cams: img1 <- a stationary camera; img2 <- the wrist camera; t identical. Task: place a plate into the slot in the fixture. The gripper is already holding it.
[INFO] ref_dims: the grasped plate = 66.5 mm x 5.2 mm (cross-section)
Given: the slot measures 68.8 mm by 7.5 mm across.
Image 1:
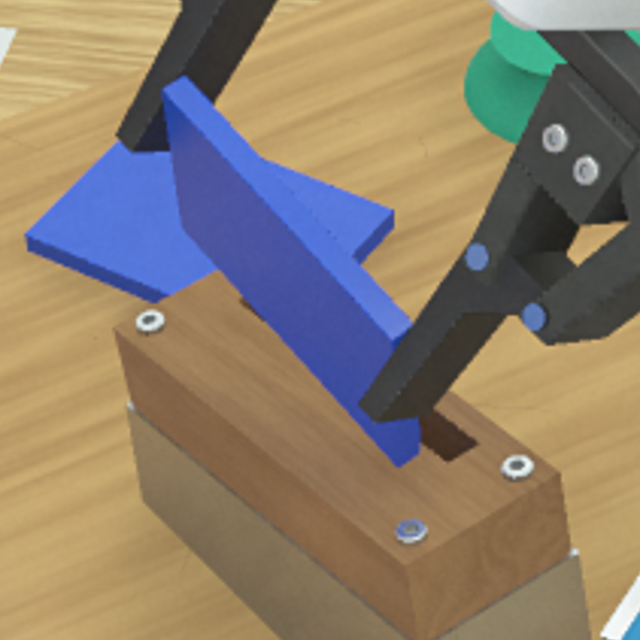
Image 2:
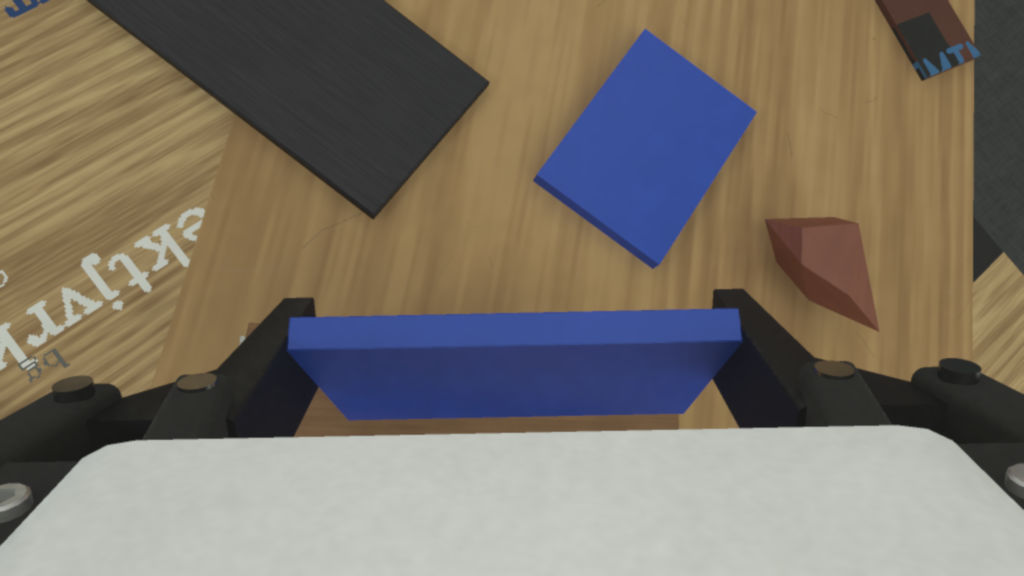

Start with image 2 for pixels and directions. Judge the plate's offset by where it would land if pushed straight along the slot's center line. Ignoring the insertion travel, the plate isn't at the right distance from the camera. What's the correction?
Bring it closer to the camera.
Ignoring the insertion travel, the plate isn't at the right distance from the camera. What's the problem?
It's too far from the camera.
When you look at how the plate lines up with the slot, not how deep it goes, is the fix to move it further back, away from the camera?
No
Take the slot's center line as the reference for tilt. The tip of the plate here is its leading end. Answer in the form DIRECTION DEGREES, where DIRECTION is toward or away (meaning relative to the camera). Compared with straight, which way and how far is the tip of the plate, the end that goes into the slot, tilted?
away 19
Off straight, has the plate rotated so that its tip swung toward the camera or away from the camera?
Away from the camera
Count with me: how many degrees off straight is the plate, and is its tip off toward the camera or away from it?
19 degrees, away from the camera.
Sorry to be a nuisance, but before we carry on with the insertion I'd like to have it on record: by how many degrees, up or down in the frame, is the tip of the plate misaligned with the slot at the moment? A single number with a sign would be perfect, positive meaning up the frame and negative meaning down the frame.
-12°
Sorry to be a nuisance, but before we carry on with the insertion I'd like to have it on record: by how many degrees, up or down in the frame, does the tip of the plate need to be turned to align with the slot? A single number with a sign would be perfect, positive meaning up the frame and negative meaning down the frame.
+12°
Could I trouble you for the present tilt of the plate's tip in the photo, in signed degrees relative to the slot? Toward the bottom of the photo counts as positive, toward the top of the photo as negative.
+12°
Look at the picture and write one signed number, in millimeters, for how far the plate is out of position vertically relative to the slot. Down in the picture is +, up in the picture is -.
-10 mm
